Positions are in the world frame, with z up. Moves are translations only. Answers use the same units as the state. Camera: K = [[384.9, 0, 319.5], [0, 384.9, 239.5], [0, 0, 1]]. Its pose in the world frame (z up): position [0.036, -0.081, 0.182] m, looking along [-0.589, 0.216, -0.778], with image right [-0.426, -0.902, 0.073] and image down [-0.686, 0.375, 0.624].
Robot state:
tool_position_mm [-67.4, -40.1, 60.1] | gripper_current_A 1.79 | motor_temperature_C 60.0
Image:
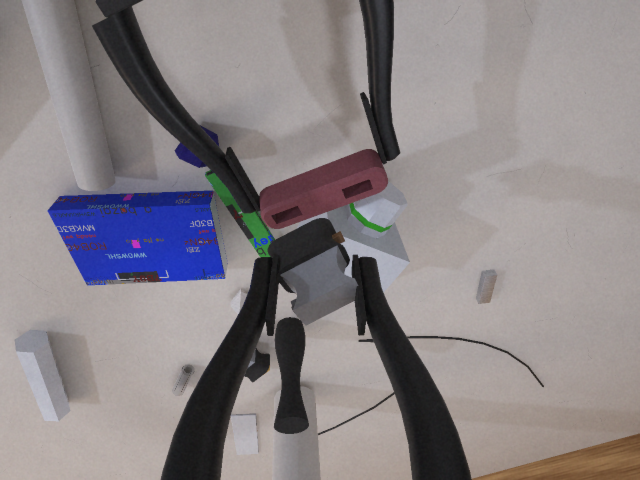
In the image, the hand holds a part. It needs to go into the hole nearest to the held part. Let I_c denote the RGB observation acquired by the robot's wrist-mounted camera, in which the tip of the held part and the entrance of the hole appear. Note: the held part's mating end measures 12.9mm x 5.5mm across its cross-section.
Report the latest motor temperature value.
60.0 C

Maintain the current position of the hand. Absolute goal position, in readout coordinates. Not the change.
[-67.4, -40.1, 60.1]
